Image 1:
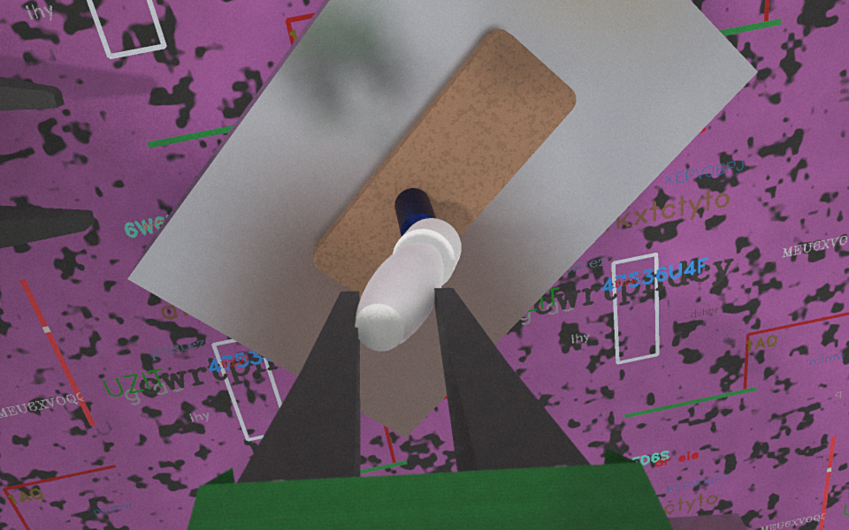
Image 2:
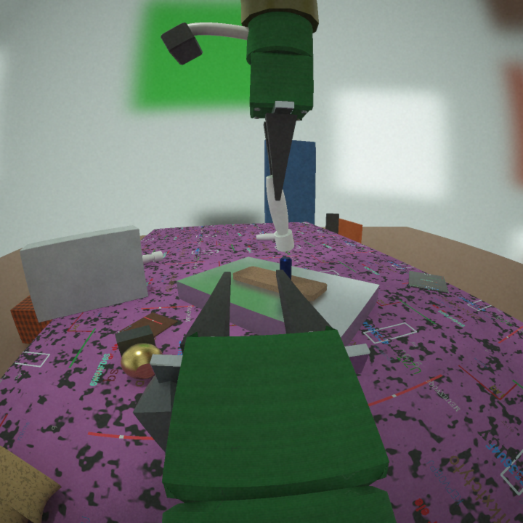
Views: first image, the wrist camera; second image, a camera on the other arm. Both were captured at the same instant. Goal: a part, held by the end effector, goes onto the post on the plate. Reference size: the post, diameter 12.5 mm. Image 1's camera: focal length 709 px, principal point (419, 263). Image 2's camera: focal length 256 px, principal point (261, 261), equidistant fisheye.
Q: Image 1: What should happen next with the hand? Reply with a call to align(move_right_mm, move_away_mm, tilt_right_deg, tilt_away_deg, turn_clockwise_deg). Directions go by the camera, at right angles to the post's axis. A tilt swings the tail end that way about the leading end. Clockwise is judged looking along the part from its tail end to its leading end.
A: align(-2.2, -0.4, 12, 16, 0)
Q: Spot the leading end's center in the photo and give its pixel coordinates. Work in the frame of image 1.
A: (432, 247)
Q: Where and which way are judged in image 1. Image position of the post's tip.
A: (420, 233)
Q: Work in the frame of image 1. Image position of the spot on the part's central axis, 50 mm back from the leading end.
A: (401, 293)
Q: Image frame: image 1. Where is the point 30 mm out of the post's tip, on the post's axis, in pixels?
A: (433, 277)
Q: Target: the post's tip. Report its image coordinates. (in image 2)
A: (285, 257)
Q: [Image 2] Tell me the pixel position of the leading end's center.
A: (285, 247)
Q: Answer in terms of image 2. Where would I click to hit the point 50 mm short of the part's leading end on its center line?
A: (276, 201)
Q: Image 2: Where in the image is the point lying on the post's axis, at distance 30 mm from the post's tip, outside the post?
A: (286, 228)
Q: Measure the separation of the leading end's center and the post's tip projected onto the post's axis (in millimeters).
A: 10.5 mm
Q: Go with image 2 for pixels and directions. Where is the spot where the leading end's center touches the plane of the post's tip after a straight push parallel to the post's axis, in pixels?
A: (285, 257)
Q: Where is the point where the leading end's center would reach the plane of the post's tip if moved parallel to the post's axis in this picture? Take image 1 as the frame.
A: (427, 232)
